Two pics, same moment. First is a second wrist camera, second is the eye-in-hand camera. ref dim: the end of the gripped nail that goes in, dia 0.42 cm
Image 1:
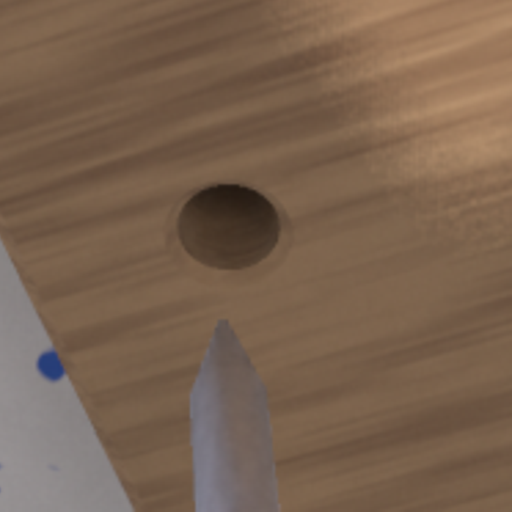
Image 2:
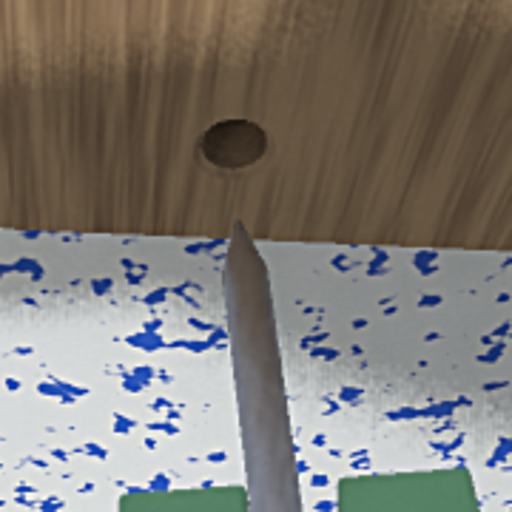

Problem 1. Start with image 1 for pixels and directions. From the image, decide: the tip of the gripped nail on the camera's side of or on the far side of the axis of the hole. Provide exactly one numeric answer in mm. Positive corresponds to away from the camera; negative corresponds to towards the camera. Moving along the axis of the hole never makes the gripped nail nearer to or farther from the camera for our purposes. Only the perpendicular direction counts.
0.0
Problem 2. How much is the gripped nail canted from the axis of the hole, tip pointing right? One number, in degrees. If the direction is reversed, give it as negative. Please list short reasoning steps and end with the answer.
Tip at (222, 323)
10 mm back along its center line: (232, 446)
If it were straight, that would be at (218, 442)
The difference has a component of 14.5 px right
At about 19.02 px/mm, that's 14.5 / 19.02 = 0.8 mm
Its back end leans asin(0.8 / 10) = 5° that way, so its tip points left
So: -5
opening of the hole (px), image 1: (228, 235)
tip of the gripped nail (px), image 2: (237, 222)
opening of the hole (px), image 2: (234, 150)
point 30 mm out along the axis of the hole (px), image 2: (248, 418)
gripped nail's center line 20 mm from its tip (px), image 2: (261, 396)
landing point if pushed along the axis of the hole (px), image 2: (234, 151)
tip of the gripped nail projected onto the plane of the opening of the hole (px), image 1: (226, 235)
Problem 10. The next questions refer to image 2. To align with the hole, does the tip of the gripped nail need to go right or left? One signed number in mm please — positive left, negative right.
-0.1
